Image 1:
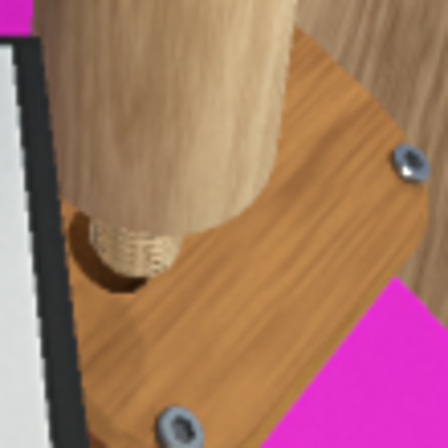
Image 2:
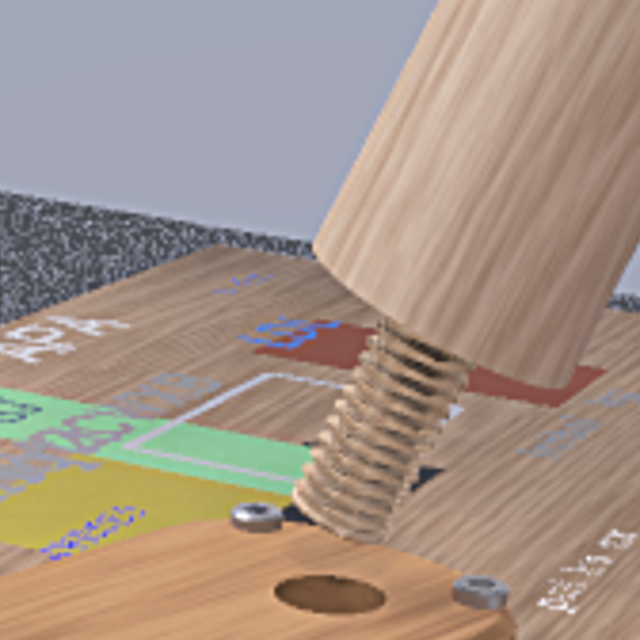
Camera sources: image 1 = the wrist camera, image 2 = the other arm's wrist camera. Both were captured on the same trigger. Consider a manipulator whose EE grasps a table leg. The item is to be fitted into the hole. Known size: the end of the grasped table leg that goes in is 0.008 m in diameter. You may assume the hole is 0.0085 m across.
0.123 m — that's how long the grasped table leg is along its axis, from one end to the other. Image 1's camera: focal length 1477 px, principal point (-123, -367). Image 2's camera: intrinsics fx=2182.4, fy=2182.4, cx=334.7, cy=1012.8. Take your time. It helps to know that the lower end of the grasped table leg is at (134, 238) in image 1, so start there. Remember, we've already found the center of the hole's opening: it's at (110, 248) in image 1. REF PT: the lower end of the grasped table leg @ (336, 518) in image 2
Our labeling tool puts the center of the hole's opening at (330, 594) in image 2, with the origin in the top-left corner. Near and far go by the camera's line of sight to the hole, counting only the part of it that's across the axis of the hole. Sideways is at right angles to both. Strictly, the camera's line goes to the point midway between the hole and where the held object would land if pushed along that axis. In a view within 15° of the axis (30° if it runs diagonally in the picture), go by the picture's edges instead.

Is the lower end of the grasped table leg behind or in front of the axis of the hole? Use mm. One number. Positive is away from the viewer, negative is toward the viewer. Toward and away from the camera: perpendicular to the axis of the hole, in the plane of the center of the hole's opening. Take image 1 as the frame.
-1.5
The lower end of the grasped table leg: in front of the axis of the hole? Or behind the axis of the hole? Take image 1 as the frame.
in front
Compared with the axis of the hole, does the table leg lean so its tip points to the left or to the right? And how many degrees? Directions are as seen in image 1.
18° right
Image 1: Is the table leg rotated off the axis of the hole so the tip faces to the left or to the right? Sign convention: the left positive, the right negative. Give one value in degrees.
-18
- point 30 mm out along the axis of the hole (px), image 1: (274, 65)
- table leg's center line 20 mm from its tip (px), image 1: (151, 95)
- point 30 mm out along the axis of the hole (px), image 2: (363, 170)
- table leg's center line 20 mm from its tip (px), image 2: (464, 269)
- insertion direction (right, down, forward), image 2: [-0.08, 0.86, 0.51]
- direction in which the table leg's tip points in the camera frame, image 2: [-0.45, 0.77, 0.46]
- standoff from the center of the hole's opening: 5.2 mm
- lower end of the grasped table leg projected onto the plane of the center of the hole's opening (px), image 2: (331, 586)
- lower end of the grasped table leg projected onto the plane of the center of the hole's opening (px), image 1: (109, 266)
